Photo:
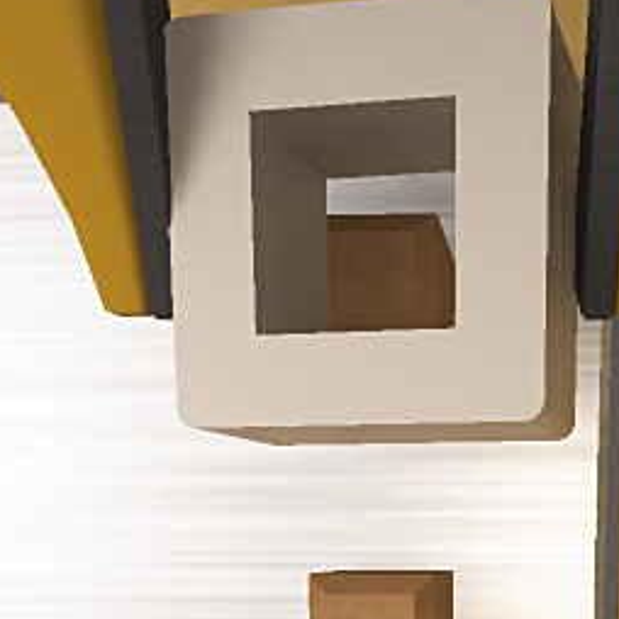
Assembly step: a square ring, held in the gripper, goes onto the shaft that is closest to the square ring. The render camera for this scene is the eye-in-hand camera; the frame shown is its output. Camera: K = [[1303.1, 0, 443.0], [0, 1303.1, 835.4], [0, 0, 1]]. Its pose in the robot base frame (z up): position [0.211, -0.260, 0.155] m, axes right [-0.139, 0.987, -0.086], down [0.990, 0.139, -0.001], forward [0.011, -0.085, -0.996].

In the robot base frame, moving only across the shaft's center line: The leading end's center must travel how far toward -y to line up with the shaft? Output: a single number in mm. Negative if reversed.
4.1
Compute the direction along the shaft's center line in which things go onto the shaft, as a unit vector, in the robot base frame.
[-0.22, -0.03, -0.98]
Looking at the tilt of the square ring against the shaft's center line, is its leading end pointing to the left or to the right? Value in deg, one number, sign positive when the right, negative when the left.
8
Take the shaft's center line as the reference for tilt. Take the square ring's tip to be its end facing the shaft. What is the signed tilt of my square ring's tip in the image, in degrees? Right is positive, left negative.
8°
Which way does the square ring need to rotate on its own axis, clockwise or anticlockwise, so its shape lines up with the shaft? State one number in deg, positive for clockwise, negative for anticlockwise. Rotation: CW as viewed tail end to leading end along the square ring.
0
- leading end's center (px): (413,270)
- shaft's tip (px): (366,282)
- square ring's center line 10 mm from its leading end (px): (378,241)
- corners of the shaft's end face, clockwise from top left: (318,232), (413,230), (413,332), (320,333)
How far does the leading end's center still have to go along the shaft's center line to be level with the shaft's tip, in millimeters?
Can't tell exactly from nearly end-on: probably 0 to 8 mm. A side view would settle it.
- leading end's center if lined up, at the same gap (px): (360,273)
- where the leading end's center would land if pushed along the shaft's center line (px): (418,279)
